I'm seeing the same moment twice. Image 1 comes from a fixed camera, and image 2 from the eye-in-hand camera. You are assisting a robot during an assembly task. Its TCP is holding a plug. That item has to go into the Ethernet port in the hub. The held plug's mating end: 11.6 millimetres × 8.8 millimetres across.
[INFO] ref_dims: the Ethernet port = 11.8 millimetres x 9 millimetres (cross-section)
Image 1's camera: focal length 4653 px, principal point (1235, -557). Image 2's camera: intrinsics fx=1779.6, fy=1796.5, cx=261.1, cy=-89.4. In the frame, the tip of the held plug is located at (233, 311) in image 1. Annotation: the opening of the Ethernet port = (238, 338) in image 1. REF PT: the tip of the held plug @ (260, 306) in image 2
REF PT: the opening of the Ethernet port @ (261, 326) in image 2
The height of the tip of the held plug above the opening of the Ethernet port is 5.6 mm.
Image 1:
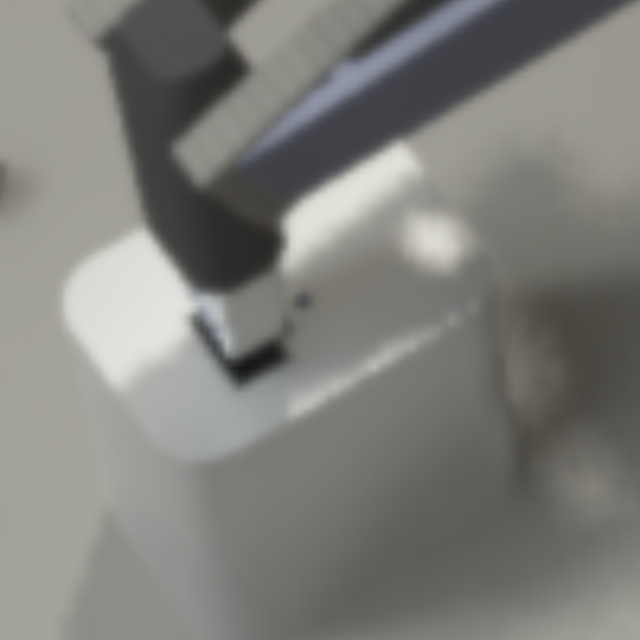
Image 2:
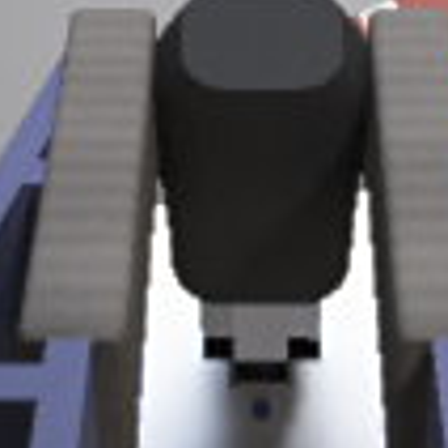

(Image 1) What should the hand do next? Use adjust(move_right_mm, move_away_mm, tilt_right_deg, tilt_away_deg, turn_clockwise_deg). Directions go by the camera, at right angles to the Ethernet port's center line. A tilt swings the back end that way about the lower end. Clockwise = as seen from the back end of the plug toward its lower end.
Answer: adjust(-0.1, 0.0, 1, 0, 0)
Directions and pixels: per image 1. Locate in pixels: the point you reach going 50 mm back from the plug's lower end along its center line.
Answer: (175, 43)
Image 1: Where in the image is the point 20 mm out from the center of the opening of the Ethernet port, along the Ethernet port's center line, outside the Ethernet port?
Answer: (218, 237)
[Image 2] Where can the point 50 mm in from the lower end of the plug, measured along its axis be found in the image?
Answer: (262, 48)
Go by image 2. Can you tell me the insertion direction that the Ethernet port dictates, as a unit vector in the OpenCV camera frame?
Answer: [0.00, 0.55, 0.83]
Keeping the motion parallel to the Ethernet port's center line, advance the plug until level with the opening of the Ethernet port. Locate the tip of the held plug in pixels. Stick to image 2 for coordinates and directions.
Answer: (260, 326)
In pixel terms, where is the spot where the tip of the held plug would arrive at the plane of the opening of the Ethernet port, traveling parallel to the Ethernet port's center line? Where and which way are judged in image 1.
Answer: (239, 338)
